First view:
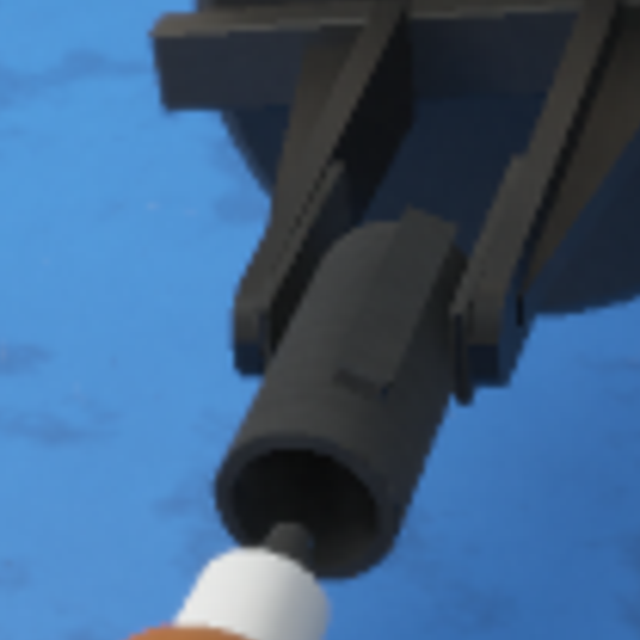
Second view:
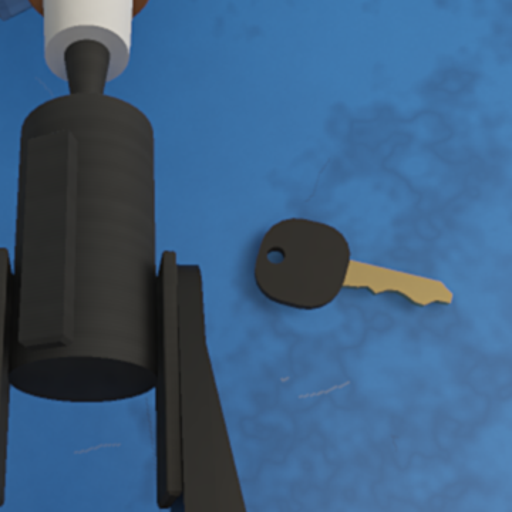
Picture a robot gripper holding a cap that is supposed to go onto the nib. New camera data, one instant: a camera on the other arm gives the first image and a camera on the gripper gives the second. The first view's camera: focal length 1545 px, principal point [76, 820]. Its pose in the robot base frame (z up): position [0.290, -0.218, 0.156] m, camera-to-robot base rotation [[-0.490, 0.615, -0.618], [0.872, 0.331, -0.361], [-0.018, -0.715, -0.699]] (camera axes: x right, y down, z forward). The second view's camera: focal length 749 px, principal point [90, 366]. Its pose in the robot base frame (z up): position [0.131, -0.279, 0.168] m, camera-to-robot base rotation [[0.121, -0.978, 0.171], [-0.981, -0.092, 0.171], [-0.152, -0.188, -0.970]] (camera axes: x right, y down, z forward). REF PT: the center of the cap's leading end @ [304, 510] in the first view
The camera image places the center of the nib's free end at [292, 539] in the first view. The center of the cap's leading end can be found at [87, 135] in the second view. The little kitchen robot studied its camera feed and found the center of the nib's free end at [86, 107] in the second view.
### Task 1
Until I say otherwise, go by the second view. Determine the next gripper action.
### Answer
It's lined up and straight, so guide it straight on.
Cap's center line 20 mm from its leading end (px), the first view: [362, 378]
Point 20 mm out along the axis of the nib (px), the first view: [352, 402]
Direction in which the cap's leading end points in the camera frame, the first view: [-0.37, 0.75, -0.55]
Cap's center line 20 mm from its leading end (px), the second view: [84, 275]
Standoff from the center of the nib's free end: 4.3 mm
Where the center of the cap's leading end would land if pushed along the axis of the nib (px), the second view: [87, 108]
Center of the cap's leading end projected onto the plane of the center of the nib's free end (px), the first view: [290, 541]

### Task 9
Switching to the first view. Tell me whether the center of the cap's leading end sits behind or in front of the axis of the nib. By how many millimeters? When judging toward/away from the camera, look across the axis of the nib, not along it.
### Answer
0.3 mm behind
